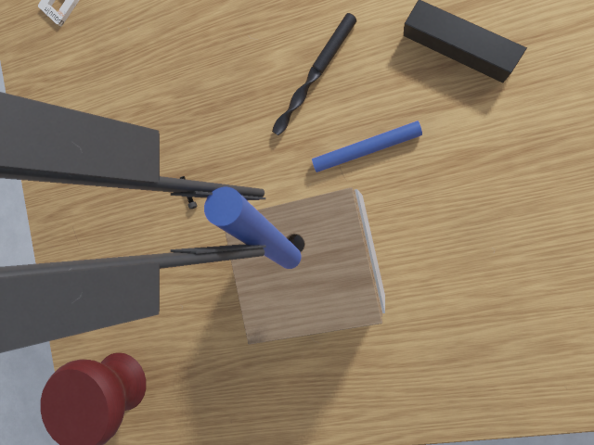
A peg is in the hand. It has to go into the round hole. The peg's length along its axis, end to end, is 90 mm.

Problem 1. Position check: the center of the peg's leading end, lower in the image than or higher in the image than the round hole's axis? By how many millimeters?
Lower, 4.7 mm
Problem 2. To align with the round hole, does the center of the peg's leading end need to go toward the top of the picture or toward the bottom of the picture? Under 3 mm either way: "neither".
Up
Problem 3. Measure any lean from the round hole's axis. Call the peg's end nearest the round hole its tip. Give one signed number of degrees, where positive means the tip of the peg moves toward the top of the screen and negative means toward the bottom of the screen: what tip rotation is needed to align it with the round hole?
15
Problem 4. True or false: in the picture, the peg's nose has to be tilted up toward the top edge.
True
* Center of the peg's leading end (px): (289, 257)
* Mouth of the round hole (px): (294, 244)
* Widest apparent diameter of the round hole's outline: 20 px
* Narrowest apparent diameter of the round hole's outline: 19 px
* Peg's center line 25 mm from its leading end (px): (277, 248)
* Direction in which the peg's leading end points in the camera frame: [0.20, 0.26, 0.94]
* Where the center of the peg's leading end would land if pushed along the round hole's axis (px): (304, 252)
